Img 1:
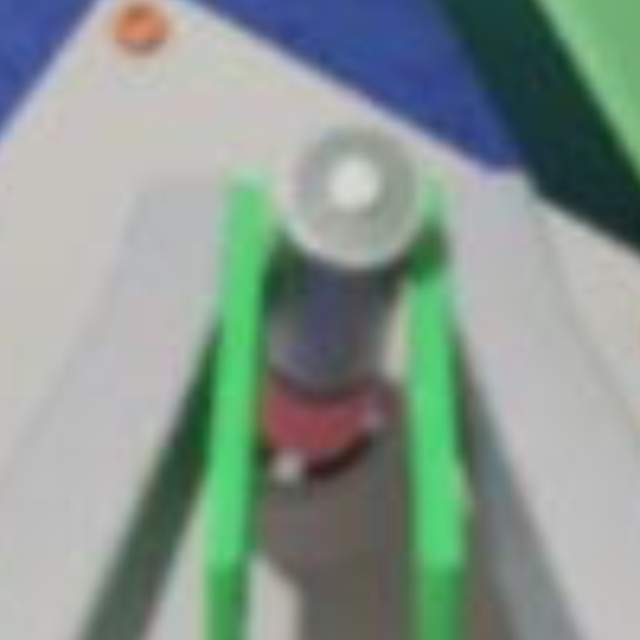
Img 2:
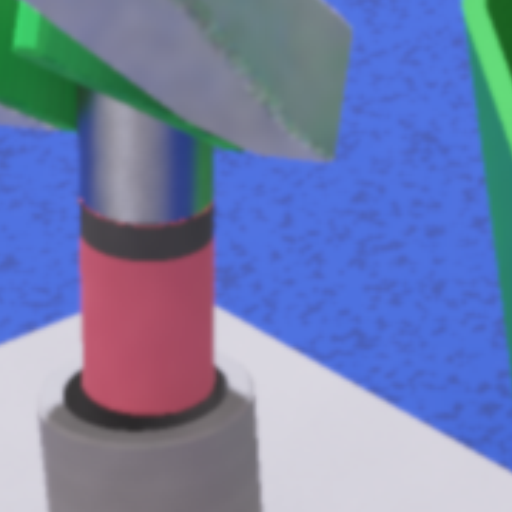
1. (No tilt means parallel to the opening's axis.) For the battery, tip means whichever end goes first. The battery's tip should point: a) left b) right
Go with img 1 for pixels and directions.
b
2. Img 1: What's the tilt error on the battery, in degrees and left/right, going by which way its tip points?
4° left
